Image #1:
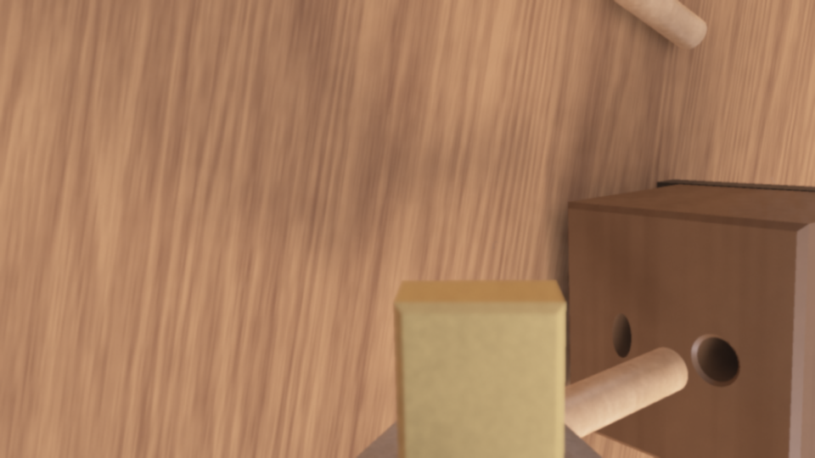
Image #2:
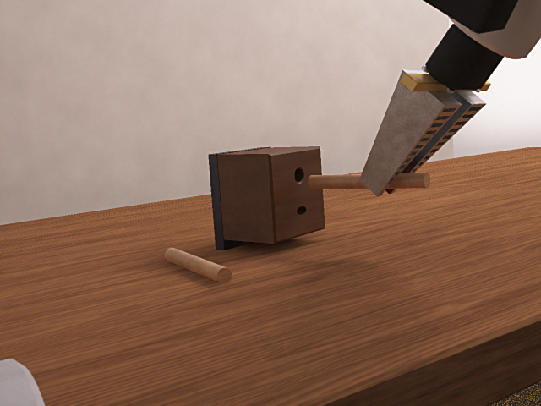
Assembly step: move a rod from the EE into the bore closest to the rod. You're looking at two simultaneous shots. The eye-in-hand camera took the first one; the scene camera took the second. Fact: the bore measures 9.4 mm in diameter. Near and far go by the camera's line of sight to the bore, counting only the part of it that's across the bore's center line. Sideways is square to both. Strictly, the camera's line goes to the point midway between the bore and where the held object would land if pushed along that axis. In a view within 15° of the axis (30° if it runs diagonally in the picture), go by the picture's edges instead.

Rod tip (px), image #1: [667, 369]
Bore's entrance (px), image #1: [714, 360]
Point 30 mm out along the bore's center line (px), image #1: [618, 397]
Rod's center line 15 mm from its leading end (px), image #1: [620, 390]
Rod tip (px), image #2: [311, 182]
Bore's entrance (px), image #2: [299, 175]
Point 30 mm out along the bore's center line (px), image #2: [336, 175]
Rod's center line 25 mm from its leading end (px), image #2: [344, 181]
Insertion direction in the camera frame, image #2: [-0.78, -0.03, 0.63]
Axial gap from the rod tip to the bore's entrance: 9.3 mm
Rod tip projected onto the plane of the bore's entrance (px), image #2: [300, 181]
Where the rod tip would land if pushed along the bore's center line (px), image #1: [695, 359]
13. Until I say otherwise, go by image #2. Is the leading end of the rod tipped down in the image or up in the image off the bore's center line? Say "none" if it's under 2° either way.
none
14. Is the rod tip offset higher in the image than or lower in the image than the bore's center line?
Lower
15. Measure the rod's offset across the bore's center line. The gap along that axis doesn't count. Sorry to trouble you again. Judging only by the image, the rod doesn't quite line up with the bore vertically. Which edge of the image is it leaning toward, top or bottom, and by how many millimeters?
Bottom, 4.3 mm
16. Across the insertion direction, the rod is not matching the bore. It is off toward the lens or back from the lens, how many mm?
Back from the lens, 1.4 mm.
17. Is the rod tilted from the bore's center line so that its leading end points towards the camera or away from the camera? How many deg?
2° towards
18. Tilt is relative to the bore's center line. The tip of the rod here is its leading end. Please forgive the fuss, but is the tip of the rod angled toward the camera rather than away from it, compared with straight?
Yes
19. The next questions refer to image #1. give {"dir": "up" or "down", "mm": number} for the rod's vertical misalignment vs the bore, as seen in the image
{"dir": "up", "mm": 1.6}
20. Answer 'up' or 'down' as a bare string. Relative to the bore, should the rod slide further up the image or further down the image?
down
